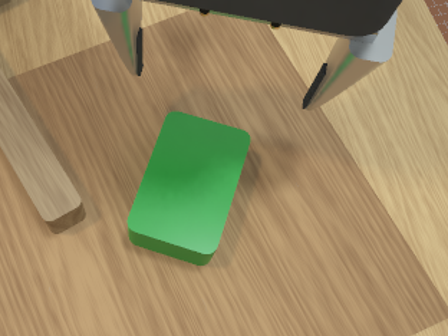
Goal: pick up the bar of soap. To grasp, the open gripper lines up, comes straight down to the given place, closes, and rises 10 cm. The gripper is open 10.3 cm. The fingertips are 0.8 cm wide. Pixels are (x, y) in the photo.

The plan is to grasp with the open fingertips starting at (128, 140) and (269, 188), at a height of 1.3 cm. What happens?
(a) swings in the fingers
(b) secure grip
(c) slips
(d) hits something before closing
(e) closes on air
b
